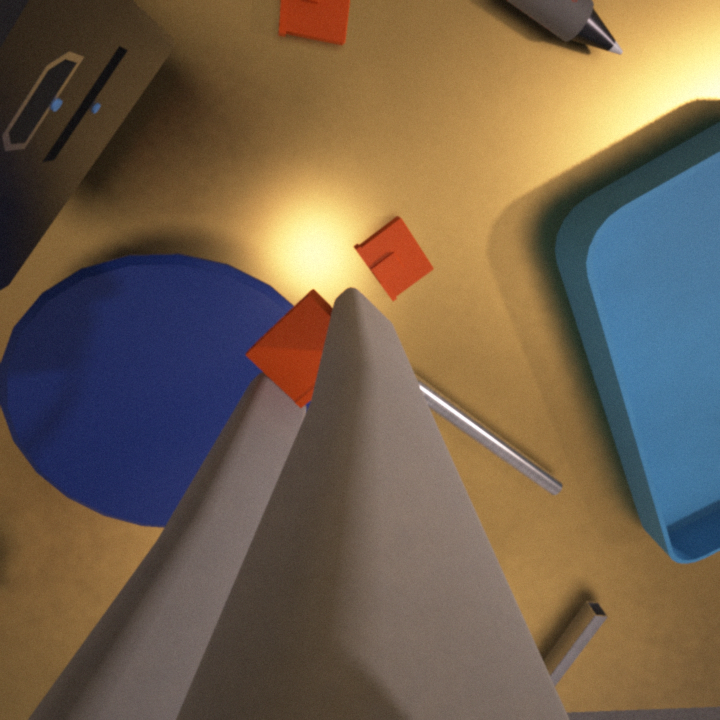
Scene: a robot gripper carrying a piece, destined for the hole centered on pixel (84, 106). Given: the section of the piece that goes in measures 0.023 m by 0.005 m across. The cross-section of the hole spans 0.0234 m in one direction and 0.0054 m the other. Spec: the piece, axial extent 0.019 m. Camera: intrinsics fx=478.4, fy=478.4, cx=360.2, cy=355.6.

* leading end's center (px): (278, 321)
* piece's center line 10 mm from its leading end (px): (307, 350)
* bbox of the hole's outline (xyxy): [41, 45, 128, 162]
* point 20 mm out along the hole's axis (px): (187, 189)
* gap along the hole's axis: 52 mm
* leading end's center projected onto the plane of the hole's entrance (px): (64, 163)
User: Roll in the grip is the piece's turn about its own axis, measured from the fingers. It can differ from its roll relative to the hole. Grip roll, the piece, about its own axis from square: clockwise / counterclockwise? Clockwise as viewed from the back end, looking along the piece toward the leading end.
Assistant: counterclockwise
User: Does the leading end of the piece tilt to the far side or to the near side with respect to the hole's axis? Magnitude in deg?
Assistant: 12° to the far side
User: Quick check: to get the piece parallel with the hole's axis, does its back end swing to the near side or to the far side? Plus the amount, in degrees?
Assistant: 12° to the far side
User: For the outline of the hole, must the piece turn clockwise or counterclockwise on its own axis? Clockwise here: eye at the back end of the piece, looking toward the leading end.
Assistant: clockwise
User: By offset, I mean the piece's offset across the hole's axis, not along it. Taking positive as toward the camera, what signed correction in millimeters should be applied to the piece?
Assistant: +12 mm
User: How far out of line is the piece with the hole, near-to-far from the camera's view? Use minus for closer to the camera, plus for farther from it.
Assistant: +12 mm
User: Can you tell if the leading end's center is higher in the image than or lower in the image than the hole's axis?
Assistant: lower
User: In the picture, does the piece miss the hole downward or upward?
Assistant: It misses downward in the picture.
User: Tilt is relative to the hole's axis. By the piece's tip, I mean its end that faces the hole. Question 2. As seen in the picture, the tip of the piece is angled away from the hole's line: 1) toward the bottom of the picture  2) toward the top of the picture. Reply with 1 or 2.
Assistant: 2
